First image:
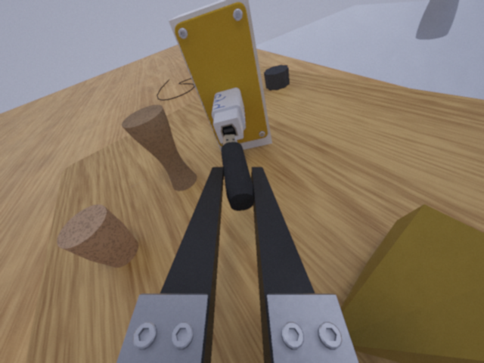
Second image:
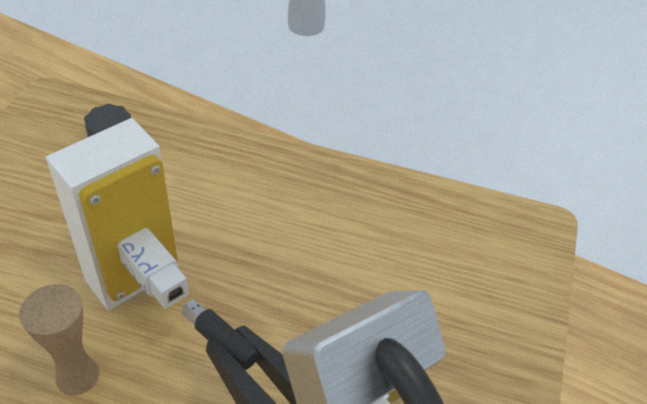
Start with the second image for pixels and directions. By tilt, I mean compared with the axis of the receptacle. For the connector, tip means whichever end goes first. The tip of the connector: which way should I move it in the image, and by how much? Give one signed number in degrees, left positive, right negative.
-7°

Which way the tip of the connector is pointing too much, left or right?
It points too much to the left.

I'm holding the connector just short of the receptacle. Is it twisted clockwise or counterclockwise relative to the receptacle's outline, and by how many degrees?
Clockwise, 15 degrees.

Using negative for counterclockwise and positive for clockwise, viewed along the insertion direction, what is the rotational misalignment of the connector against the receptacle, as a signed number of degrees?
+15°

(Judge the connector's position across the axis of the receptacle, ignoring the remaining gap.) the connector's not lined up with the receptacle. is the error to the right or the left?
to the right

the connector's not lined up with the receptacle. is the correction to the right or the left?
to the left

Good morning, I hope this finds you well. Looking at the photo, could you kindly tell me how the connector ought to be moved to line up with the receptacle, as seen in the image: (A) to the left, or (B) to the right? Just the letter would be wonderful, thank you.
A
